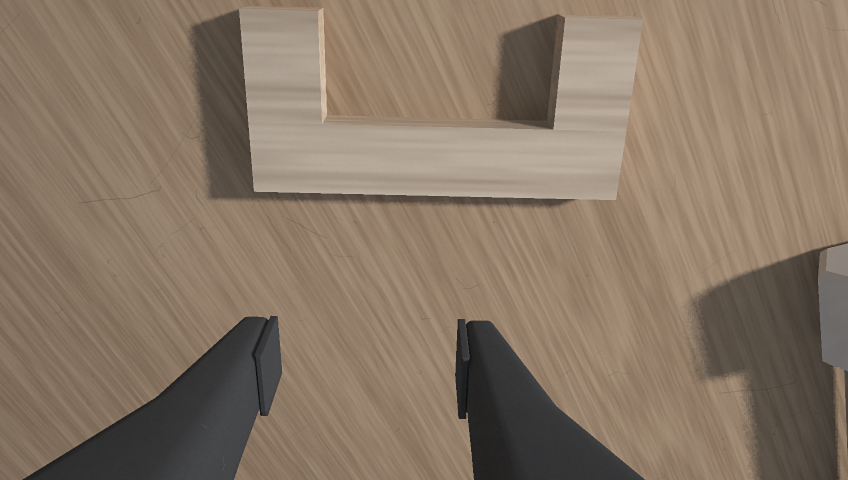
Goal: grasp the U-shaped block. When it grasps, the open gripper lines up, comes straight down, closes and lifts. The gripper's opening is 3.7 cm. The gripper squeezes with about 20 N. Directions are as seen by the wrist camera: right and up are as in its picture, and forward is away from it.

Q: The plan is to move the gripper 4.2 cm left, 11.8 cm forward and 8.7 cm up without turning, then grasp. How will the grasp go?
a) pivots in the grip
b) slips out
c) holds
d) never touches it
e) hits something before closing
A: c

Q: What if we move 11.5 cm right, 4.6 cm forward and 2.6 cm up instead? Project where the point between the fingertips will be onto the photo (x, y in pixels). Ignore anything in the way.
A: [792, 226]

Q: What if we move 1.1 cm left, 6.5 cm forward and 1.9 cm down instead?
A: [350, 372]

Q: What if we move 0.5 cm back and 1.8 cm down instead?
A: [366, 437]

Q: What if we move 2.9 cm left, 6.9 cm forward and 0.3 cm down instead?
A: [294, 320]
